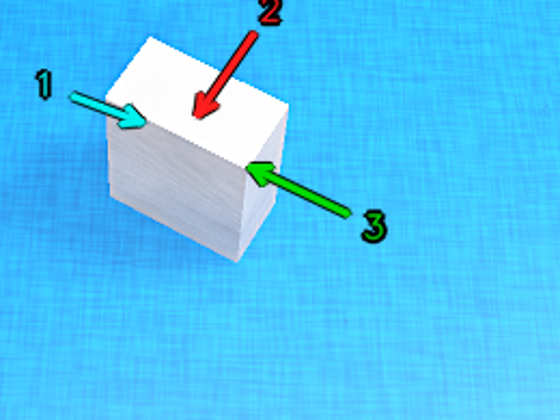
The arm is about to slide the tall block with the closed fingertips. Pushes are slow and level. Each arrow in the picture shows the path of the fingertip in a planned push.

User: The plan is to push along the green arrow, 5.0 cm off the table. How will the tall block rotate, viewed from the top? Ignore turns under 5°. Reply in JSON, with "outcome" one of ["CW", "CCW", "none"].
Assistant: {"outcome": "none"}
